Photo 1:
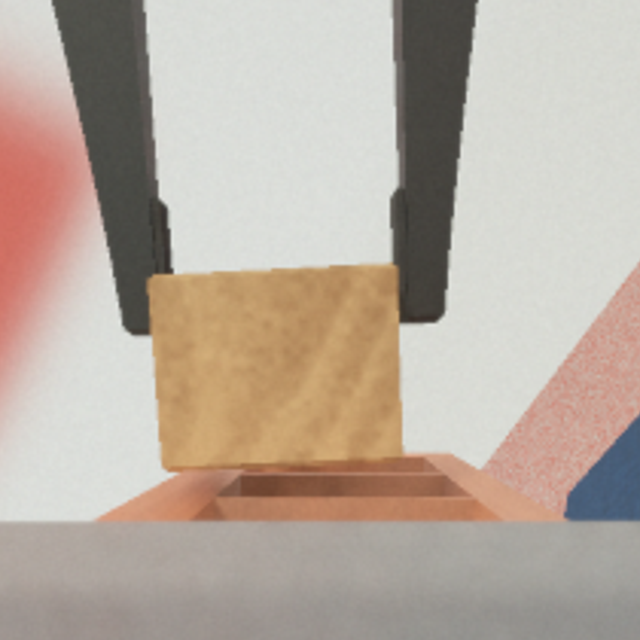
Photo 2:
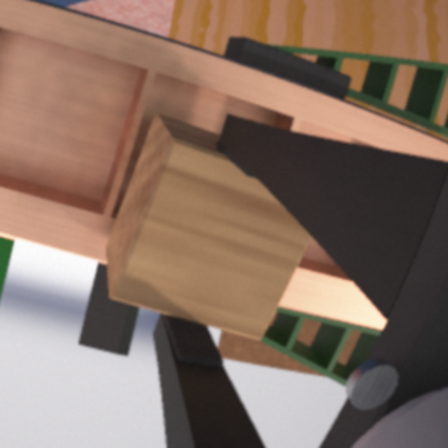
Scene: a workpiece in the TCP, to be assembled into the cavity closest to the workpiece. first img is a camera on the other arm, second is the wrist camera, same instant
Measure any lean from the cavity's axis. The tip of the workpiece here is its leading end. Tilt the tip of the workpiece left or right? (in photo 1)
Left
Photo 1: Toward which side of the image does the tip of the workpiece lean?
Right
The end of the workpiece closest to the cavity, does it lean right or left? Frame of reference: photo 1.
It leans right.
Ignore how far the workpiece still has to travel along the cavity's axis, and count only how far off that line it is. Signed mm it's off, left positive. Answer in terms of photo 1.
9.1 mm
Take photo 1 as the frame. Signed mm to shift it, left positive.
-9.1 mm
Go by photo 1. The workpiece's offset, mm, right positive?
-9.1 mm
